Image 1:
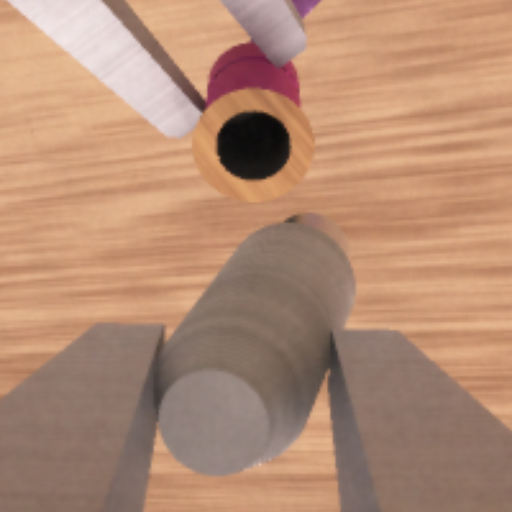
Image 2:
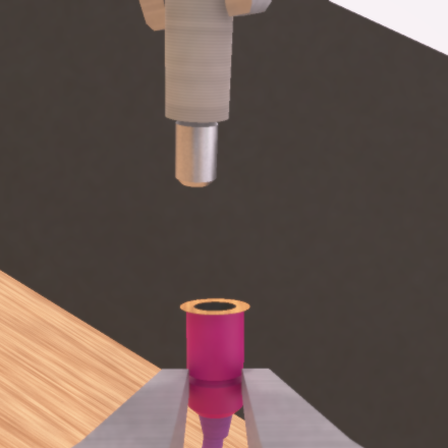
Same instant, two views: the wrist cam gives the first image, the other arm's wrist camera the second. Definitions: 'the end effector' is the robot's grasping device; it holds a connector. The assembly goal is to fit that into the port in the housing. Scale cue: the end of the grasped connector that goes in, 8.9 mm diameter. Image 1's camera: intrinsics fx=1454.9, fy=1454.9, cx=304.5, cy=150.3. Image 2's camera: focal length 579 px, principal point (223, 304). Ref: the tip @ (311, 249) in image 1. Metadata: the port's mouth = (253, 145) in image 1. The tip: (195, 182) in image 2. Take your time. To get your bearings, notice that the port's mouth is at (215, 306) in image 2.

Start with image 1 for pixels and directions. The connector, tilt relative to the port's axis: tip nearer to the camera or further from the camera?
further
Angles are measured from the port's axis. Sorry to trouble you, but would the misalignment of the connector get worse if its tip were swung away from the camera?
Yes
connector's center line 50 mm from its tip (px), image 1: (214, 421)
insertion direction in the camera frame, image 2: [0.00, 0.98, 0.22]
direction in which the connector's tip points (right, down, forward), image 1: [0.15, -0.20, 0.97]
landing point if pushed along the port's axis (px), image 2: (197, 301)
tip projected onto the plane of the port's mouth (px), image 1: (303, 157)
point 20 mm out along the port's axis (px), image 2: (214, 214)
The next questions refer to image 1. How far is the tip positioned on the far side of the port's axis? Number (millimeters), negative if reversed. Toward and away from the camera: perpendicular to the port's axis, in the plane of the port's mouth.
1.8
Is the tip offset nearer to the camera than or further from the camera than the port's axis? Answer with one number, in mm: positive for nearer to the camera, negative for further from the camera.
-1.8
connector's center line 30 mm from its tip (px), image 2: (198, 31)
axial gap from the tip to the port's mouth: 26.6 mm
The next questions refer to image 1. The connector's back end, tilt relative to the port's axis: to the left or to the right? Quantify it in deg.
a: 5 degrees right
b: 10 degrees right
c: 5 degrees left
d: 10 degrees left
d
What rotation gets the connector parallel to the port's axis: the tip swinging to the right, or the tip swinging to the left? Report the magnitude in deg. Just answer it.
left, 10 degrees
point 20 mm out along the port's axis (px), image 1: (253, 211)
